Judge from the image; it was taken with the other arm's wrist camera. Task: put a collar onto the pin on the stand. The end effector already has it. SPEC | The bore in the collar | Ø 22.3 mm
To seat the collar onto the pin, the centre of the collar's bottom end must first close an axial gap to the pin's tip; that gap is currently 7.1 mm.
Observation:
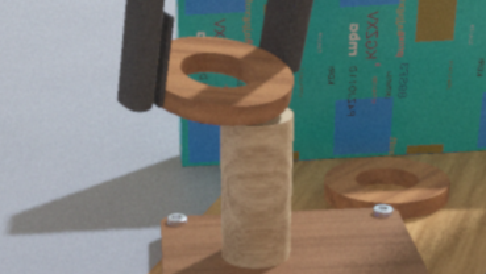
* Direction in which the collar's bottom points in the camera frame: [-0.10, 0.76, 0.64]
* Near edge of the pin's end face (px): (257, 126)
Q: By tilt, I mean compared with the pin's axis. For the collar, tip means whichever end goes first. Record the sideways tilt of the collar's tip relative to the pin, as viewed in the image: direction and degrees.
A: Left, 9°
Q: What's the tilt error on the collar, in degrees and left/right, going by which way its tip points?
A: 9° left
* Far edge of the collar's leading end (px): (217, 57)
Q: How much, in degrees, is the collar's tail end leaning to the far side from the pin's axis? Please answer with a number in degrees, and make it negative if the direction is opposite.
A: -9
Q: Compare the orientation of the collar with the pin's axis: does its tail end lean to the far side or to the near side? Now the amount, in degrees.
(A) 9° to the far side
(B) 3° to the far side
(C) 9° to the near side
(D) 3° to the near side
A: C
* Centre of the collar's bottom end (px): (215, 89)
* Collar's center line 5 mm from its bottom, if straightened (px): (214, 72)
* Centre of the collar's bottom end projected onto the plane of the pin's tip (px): (215, 113)
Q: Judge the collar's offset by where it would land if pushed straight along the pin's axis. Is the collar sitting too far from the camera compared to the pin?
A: Yes
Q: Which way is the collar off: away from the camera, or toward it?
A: away
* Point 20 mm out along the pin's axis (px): (257, 45)
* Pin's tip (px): (256, 114)
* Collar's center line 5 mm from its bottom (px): (217, 73)
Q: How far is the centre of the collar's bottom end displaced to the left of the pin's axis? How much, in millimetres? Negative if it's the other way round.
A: 12.1
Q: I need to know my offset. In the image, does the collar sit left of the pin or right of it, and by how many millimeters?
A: Left of it, 12.1 mm
